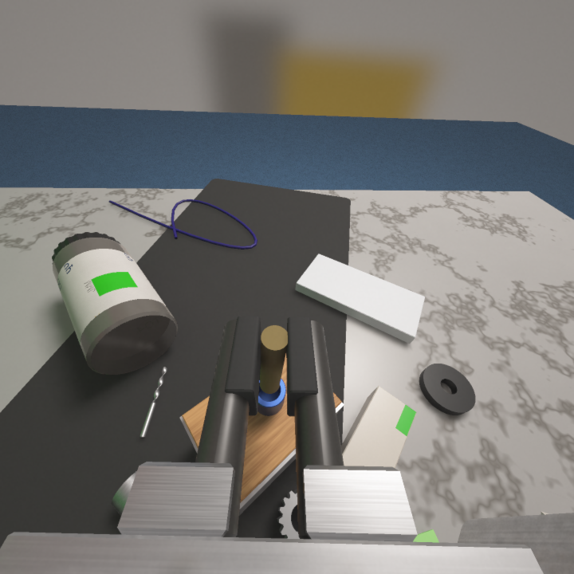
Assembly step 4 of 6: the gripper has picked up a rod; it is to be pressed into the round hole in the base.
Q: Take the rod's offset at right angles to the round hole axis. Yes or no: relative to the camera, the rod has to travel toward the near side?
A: No
